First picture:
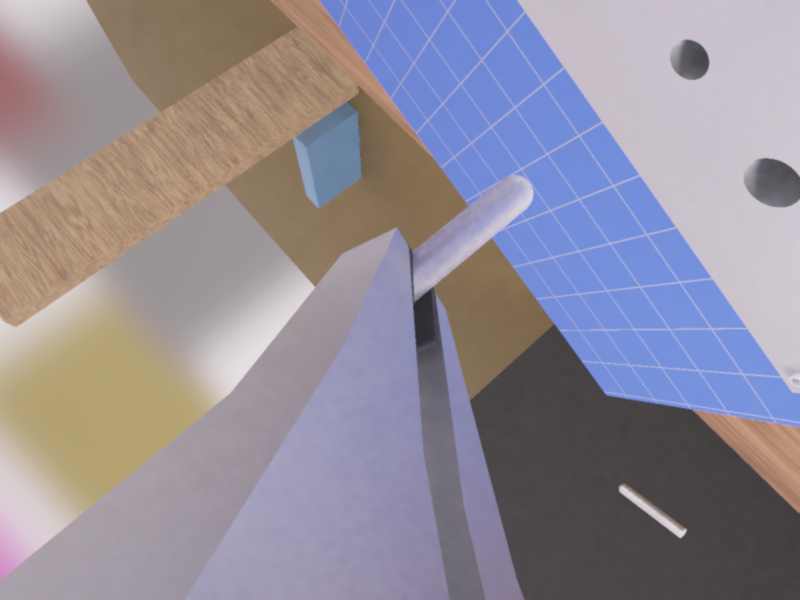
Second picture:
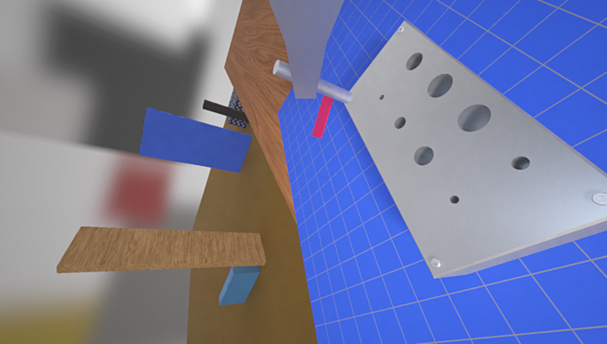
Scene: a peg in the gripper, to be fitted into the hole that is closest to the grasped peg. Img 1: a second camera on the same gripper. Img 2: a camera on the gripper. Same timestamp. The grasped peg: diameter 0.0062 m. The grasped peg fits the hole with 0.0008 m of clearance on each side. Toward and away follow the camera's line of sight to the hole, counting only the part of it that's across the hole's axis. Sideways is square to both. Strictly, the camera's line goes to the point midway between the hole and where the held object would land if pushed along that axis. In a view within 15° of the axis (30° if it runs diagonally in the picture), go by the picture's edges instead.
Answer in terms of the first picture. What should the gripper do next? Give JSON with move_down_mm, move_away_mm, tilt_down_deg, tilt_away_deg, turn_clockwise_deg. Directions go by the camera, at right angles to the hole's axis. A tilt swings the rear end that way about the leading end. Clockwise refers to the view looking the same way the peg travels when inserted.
{"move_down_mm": 1.1, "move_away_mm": 0.0, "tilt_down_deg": 0, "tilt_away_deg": -1, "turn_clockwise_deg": 0}
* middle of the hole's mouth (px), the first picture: (689, 60)
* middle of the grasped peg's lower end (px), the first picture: (527, 183)
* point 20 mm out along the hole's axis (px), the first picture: (616, 119)
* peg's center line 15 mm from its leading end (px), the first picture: (460, 238)
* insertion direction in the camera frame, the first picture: [0.75, -0.61, 0.25]
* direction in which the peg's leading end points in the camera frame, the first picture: [0.75, -0.62, 0.22]
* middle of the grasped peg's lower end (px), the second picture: (351, 99)
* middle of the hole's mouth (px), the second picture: (400, 122)
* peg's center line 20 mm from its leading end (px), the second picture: (320, 86)
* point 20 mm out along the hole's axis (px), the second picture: (378, 112)
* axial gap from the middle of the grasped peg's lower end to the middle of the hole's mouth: 41.3 mm
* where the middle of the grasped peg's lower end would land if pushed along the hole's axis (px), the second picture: (399, 121)
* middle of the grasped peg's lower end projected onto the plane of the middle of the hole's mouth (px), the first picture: (685, 55)
